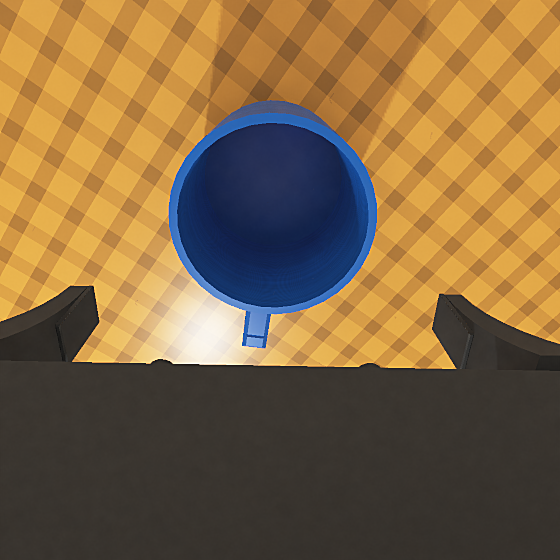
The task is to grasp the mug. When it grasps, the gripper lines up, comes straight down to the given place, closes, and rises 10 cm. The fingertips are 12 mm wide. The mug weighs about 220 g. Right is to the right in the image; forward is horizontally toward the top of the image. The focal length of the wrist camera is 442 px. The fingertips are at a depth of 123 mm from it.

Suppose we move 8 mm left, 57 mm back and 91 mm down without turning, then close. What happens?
It's held firmly, and lifts cleanly.

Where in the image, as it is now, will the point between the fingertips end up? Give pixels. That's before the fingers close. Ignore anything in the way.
(256, 320)

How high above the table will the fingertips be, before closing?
56 mm
